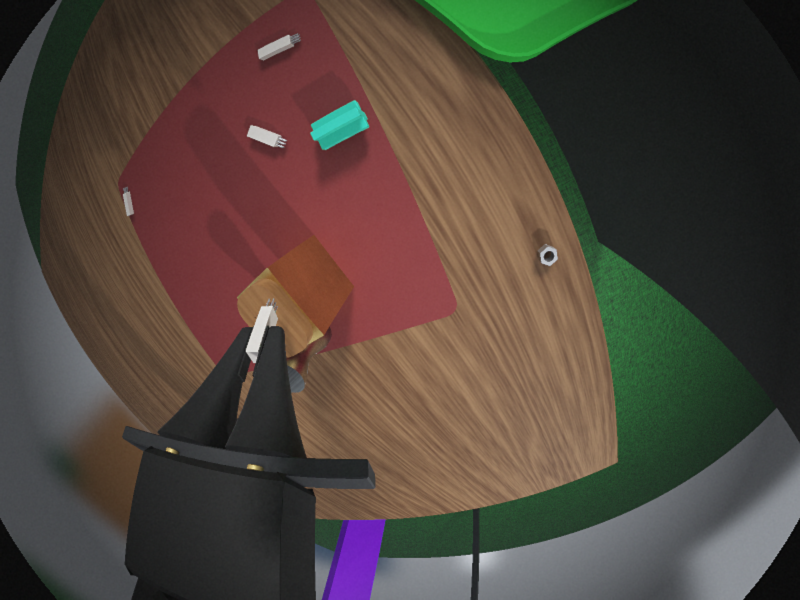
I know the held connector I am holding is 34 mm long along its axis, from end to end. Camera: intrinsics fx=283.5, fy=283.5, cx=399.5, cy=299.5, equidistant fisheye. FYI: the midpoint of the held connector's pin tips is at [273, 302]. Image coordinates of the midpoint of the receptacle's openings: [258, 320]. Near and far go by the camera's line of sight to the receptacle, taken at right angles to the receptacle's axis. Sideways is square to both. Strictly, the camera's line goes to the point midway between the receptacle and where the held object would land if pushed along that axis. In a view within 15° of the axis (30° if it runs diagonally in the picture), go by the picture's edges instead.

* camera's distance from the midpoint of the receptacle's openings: 17.5 cm
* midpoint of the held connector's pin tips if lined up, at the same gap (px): [250, 329]
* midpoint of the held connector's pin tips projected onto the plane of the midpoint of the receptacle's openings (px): [281, 294]

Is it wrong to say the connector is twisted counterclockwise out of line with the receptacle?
Yes

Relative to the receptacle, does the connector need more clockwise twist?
No.

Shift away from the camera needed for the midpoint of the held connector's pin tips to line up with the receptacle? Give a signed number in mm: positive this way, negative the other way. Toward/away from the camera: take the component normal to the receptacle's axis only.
27.9

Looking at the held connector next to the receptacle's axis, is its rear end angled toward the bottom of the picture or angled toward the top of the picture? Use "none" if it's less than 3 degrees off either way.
down

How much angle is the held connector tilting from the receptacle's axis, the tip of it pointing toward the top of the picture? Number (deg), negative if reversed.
19
